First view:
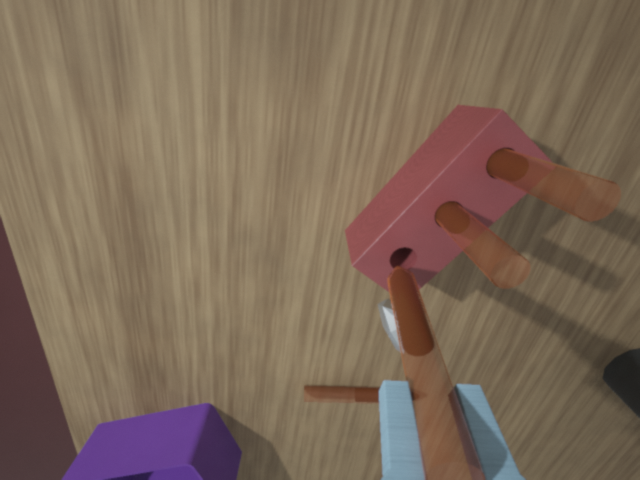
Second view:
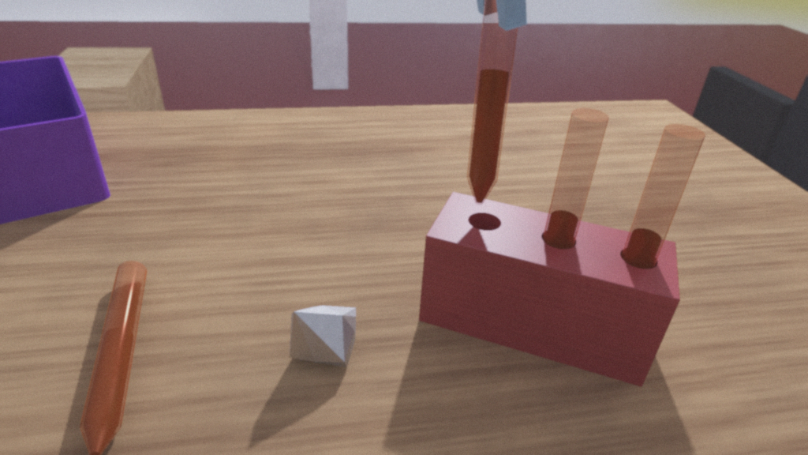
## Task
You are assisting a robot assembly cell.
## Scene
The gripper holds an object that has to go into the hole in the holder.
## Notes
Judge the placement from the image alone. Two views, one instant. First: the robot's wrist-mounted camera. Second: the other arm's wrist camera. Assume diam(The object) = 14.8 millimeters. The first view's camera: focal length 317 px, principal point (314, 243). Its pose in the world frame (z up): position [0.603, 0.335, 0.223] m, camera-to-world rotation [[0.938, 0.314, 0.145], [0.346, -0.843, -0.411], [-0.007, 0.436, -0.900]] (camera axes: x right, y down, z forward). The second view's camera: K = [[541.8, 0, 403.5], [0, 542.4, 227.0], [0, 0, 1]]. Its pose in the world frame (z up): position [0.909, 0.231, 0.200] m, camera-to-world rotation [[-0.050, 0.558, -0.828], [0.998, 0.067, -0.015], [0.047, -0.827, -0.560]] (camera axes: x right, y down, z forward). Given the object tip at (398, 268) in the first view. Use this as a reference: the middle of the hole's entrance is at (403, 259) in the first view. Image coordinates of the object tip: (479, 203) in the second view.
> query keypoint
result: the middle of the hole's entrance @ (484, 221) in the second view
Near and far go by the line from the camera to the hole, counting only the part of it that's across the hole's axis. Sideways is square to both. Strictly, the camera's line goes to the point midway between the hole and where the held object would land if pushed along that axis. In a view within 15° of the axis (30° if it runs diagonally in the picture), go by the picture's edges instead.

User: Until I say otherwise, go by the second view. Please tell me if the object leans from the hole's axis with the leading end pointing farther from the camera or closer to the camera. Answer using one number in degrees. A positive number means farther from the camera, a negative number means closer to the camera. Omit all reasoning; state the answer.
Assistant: -6
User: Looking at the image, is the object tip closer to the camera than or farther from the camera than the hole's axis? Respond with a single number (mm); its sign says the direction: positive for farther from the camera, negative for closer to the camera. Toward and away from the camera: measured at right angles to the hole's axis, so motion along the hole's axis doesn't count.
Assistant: 3
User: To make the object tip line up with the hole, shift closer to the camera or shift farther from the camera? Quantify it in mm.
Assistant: 3 mm closer
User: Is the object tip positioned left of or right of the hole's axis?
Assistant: left
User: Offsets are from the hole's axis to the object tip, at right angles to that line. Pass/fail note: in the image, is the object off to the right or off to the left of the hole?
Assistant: Off to the left
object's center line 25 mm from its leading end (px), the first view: (404, 292)
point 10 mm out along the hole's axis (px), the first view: (407, 267)
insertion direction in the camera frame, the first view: [0.01, -0.44, 0.90]
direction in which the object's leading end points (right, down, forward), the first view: [0.11, -0.41, 0.91]
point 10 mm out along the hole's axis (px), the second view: (487, 204)
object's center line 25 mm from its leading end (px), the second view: (484, 155)
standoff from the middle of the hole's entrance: 8 mm
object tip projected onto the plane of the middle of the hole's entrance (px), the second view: (477, 216)
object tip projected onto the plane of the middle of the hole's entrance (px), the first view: (395, 262)
